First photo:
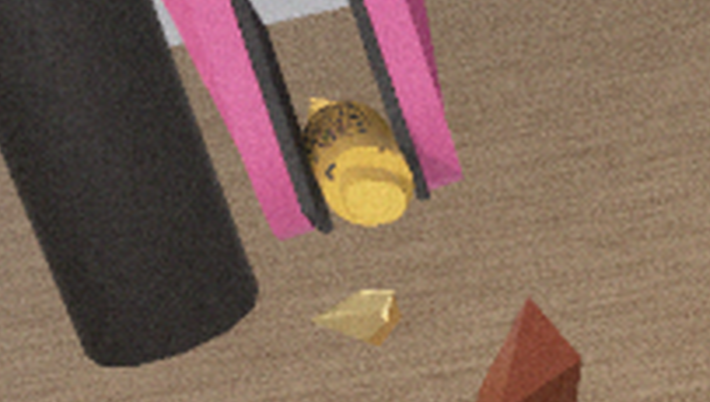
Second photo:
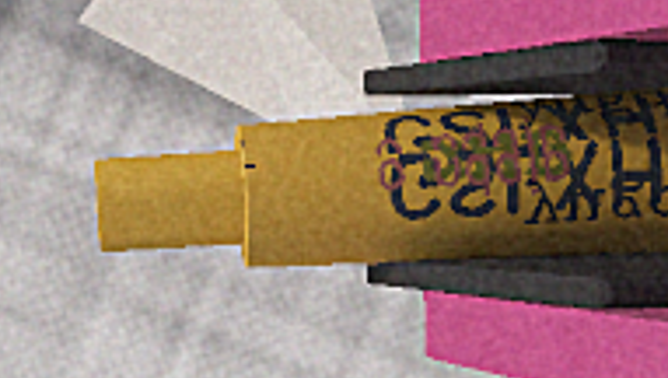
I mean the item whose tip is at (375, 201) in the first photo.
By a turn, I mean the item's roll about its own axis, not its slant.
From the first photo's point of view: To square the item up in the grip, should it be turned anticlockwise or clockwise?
Anticlockwise

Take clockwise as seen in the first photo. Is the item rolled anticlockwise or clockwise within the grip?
Clockwise

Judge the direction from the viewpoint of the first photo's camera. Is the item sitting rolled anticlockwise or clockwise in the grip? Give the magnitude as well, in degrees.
26.7° clockwise

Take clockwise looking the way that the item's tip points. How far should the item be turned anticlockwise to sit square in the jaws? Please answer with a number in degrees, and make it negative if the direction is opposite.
-26.7
